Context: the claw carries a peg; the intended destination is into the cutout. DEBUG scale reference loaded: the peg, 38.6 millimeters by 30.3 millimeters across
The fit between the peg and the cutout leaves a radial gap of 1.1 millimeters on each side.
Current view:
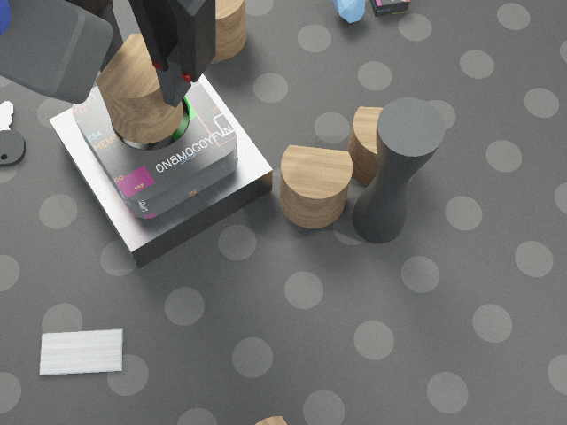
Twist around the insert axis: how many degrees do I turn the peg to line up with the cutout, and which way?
28°, clockwise

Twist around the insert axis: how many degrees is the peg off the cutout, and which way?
28°, counterclockwise

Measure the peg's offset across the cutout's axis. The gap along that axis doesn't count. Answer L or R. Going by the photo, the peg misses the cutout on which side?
L

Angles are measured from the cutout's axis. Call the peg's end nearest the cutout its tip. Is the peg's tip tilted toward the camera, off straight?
Yes.

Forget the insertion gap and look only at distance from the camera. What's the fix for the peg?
Move it toward the camera.

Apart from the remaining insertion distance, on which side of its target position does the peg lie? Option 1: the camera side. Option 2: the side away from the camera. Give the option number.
2

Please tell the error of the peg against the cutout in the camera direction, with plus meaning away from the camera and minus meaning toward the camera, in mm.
+1.4 mm
